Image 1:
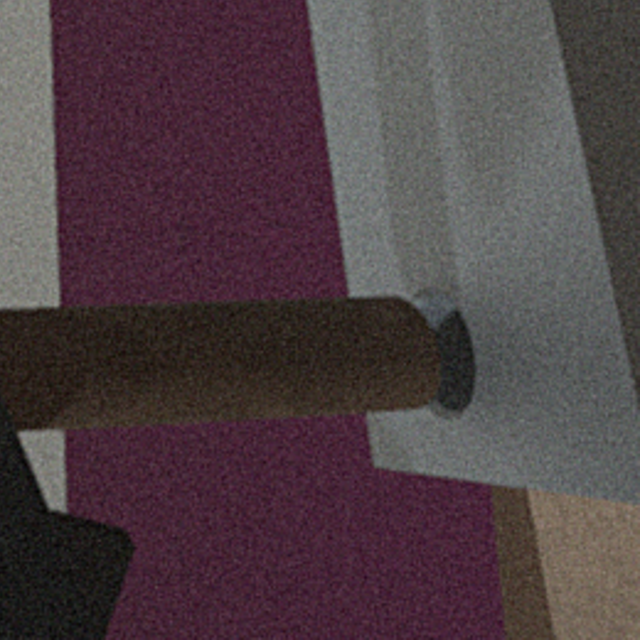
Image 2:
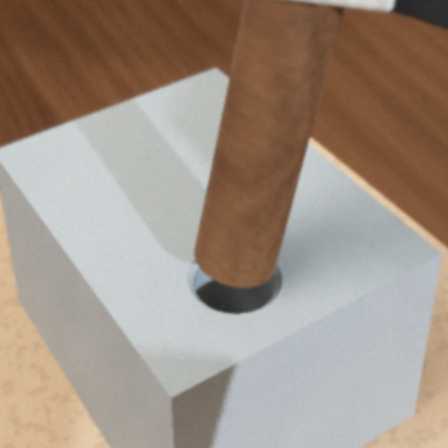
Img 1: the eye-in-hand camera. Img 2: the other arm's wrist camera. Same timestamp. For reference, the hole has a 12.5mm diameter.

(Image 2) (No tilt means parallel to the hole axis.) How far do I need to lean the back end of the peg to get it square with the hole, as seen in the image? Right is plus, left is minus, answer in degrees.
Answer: -10°
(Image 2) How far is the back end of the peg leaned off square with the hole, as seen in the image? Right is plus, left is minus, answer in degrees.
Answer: 10°
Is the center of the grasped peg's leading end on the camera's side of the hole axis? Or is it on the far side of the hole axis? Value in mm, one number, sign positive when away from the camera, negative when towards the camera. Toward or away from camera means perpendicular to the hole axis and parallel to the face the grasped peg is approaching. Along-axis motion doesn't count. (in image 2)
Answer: 0
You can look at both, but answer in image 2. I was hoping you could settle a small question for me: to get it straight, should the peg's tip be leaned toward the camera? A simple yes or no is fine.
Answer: No
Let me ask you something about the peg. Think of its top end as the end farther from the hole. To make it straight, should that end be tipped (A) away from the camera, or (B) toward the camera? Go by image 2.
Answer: B
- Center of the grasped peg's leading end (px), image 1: (400, 352)
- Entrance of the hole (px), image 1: (437, 352)
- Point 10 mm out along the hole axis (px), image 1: (347, 352)
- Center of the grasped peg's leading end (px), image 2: (234, 257)
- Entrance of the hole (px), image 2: (234, 277)
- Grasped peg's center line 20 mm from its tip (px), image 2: (260, 148)
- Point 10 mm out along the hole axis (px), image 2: (234, 228)
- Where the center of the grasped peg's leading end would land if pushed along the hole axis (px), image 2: (234, 277)
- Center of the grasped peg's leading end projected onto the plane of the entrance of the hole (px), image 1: (437, 352)
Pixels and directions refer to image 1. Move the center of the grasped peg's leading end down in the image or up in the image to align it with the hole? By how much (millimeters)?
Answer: 0 mm
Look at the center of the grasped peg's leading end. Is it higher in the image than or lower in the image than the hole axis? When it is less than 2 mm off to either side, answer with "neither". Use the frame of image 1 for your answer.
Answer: neither
